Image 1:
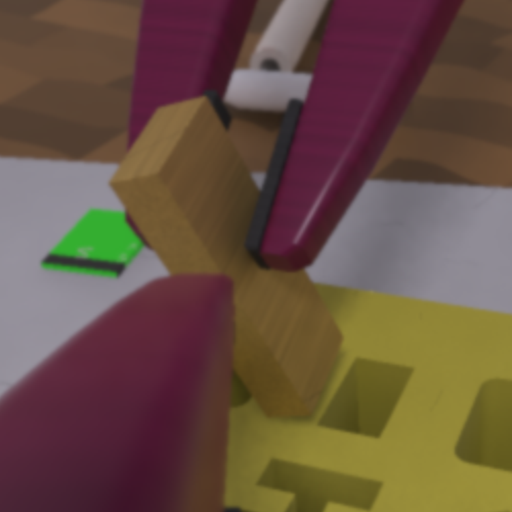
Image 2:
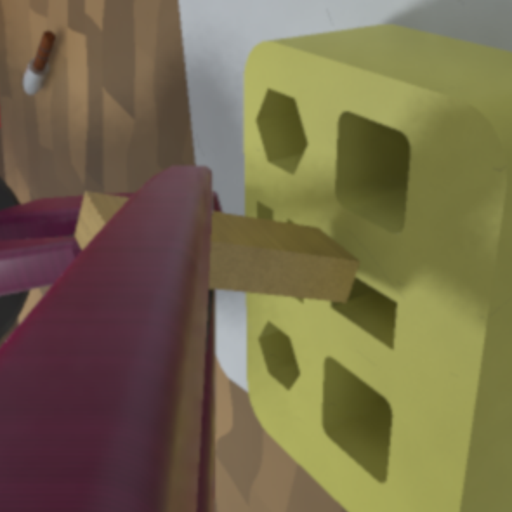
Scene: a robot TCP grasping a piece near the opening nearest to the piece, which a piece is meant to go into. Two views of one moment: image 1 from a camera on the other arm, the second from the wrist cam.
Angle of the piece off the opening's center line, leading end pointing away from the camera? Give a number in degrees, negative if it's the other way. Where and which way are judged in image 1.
+4
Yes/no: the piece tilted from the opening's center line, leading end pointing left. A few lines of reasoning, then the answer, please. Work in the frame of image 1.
Leading end at (306, 377)
50 mm back along its center line: (165, 150)
If it were straight, that would be at (285, 112)
The difference has a component of 122.3 px left
At about 6.68 px/mm, that's 122.3 / 6.68 = 18.3 mm
Its tail end leans asin(18.3 / 50) = 21° that way, so its leading end points right
=> No
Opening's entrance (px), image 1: (367, 395)
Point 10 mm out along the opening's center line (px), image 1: (365, 351)
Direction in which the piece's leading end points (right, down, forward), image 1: [0.42, 0.66, 0.62]
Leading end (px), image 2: (332, 263)
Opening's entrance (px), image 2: (361, 305)
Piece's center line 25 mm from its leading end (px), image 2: (225, 249)
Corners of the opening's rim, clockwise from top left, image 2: (332, 262), (397, 302), (393, 350), (330, 307)
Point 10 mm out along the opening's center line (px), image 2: (325, 318)
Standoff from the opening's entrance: 5.2 mm
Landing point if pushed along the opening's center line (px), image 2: (351, 257)
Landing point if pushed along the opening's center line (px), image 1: (308, 400)
